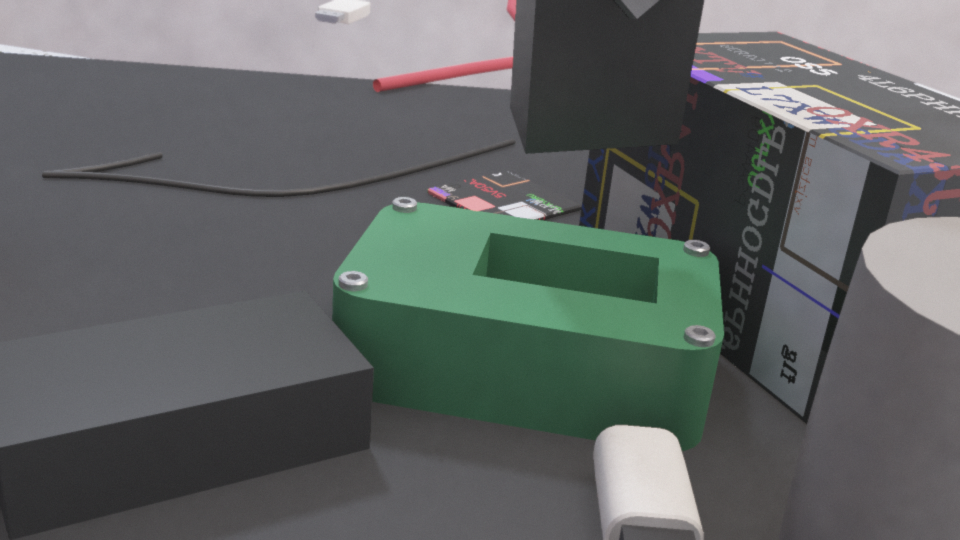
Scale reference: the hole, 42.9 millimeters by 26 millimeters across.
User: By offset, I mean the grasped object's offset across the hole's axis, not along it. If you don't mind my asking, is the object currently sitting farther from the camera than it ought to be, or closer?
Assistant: farther
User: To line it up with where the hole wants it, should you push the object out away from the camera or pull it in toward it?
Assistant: Pull in
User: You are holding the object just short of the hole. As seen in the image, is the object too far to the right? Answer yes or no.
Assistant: Yes
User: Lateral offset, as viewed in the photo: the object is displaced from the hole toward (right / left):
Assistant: Right
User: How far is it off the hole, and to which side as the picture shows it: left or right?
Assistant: 1 mm to the right
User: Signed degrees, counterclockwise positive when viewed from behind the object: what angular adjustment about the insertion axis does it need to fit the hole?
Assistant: -19.8
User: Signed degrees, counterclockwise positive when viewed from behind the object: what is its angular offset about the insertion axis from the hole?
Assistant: +19.8
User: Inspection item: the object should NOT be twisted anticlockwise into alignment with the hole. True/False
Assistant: True
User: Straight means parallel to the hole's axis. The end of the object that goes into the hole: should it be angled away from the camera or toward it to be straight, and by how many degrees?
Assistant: Toward the camera, 15.2°
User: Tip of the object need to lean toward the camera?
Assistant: Yes
